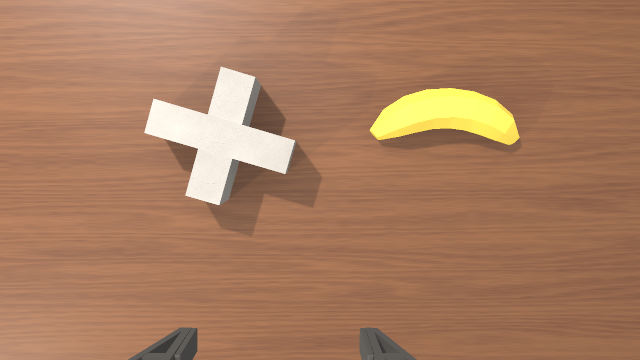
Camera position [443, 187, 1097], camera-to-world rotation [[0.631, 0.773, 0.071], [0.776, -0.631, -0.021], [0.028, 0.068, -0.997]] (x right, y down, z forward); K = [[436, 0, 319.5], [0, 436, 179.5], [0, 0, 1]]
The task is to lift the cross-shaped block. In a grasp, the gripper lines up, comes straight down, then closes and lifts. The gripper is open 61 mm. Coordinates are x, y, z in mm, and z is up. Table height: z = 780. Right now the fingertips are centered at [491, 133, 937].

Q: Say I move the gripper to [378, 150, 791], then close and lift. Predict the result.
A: A finger hits the cross-shaped block on the way in.

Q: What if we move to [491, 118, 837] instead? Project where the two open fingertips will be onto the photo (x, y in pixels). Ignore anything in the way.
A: [219, 283] and [320, 283]

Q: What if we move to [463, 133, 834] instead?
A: [209, 231] and [310, 232]

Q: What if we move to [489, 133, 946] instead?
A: [187, 346] and [358, 346]

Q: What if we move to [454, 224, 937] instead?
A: [322, 106] and [487, 109]

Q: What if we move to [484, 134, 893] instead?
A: [211, 285] and [340, 286]
